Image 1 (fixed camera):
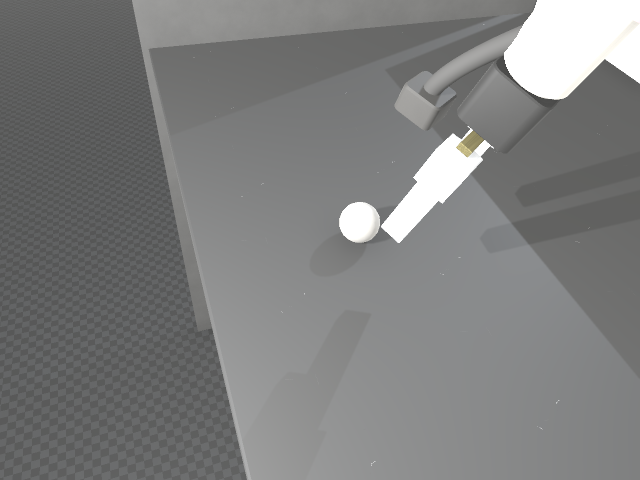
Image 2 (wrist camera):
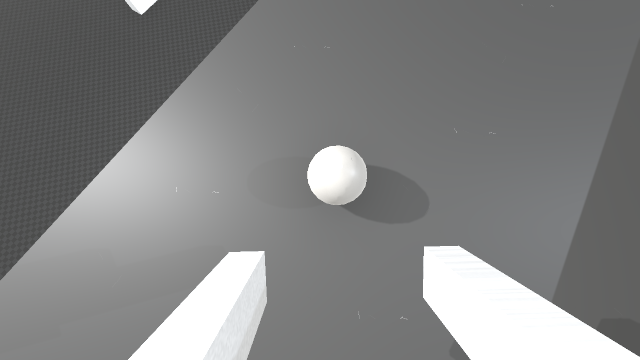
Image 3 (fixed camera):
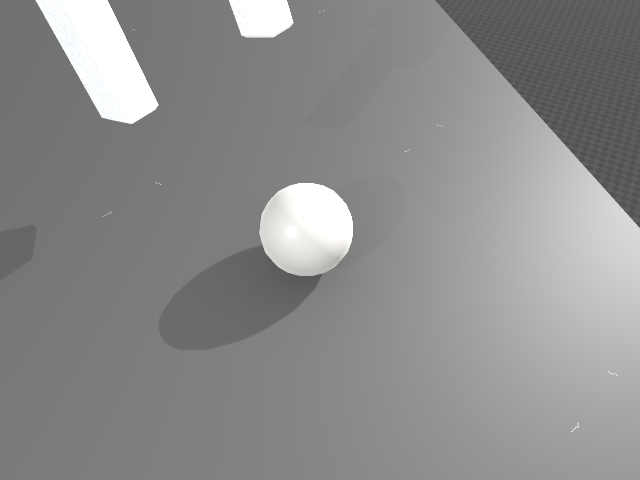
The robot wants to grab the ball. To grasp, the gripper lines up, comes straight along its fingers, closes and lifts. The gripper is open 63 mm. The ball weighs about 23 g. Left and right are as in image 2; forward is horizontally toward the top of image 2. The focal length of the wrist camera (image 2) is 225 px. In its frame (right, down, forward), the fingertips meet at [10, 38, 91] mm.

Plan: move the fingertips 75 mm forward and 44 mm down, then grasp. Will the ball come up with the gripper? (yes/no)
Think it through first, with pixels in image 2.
Open fingertips: [287, 146] and [380, 144]
Their height above the table: 34 mm
Way in: clear.
The fingers overlap it by 12 mm from their tips.
They meet a corner or a slope.
That's too steep for friction to hold.
Answer: no
